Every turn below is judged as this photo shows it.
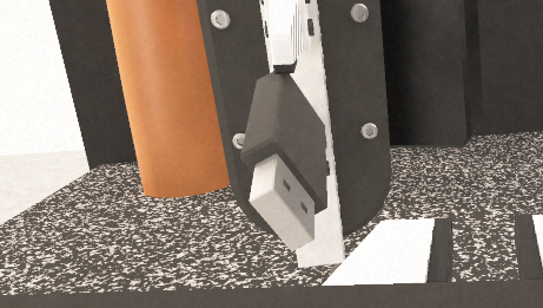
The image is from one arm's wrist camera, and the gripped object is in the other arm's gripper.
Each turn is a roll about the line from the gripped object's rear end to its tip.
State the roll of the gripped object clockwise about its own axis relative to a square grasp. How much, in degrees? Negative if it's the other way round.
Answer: -25.8
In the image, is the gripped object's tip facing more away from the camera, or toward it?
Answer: toward
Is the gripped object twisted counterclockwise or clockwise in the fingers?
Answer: counterclockwise
